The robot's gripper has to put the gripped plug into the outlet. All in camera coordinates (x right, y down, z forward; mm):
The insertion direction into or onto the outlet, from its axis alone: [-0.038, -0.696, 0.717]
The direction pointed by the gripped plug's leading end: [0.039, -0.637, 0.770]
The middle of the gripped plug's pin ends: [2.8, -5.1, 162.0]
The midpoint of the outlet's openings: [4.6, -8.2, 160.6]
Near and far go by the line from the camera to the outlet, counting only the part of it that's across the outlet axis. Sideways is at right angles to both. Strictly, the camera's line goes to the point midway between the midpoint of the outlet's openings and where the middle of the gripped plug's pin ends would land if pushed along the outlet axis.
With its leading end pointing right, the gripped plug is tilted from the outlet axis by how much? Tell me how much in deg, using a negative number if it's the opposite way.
4
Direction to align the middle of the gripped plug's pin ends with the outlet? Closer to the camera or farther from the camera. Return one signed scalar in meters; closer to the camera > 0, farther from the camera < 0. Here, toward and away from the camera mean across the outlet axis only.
0.0031
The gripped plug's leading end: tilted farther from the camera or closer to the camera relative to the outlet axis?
Farther
